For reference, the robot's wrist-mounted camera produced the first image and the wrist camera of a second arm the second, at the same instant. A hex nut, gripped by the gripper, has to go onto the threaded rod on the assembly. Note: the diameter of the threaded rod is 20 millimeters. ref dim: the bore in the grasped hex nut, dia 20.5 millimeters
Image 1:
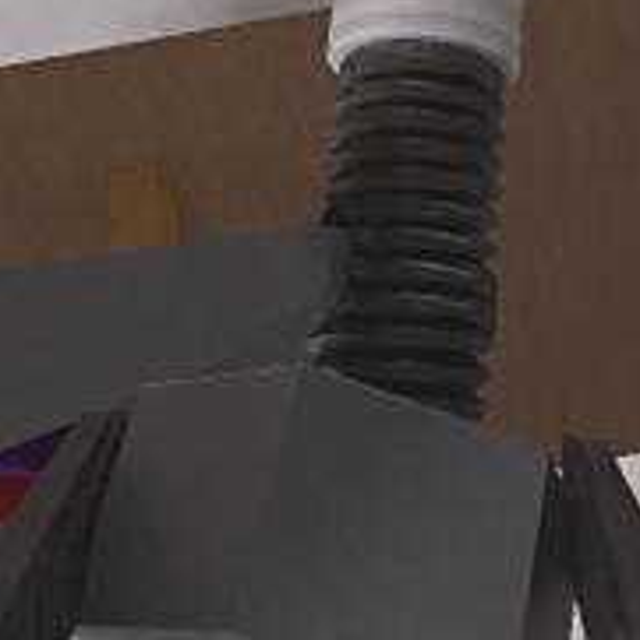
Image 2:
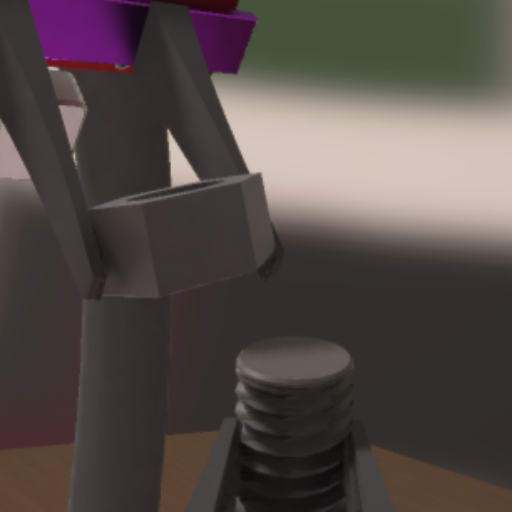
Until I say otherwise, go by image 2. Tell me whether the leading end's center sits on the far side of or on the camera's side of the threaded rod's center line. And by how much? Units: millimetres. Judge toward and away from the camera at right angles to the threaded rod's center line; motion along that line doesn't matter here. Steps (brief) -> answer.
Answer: Image 2: leading end at (191, 272), threaded rod at (295, 356)
Image 1: leading end at (366, 459), threaded rod at (391, 439)
Let g be the gap along the axis, d the offset away from image 2's camera, and s the offset to the right in image 2
s ≈ -19.0 mm
In image 2 it looks 15.8 mm out along the axis: 0.93 g + 0.37 d + 0.03 s = 15.8
In image 1 it looks -1.9 mm across the axis (right is positive): 0.51 d + 0.86 s = -1.9
Solving: g = 6.3 mm, d = 28.3 mm
=> 28.3 mm to the far side
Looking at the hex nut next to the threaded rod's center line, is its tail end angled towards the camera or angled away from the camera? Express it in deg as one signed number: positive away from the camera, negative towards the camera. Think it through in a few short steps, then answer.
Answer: If it were straight, the hex nut would be seen about 75° from end-on
It's seen about 80° from end-on
Its tail end leans 80 - 75 = 5° away from the camera, so its leading end points towards the camera
=> 5
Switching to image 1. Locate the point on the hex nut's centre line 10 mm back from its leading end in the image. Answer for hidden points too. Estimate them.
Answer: (333, 598)
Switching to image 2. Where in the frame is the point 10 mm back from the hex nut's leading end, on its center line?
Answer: (182, 224)
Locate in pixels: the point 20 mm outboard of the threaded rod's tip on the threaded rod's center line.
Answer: (297, 236)
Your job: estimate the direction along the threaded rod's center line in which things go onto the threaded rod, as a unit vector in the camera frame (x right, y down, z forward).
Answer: [-0.02, 1.00, 0.03]
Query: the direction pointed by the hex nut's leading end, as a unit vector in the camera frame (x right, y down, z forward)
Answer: [0.19, 0.98, -0.02]
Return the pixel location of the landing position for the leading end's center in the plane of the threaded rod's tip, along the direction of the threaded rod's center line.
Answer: (191, 303)
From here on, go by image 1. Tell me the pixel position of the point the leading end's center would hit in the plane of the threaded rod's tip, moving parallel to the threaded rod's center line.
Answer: (374, 372)
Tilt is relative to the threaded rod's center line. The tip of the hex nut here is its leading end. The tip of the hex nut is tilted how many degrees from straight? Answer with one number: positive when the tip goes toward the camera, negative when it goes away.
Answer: -9°
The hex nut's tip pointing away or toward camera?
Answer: away
